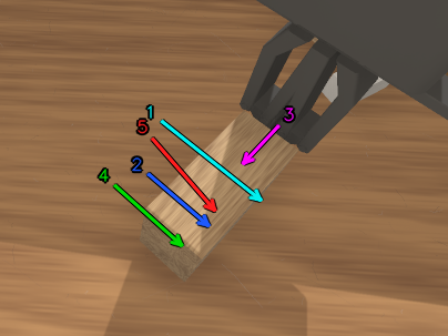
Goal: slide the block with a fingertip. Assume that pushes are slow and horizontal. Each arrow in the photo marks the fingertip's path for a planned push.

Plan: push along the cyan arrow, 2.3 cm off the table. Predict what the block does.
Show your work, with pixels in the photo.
The push goes from (162, 121) to (260, 199).
In the photo, it goes mostly right.
The center of mass is at (213, 198). Projected to the push's height, it's at (210, 203).
The push's line passes above the center of mass.
Pushing right, above the center of mass, turns it clockwise.
Answer: It slides, and turns clockwise by about 55° (seen from above).
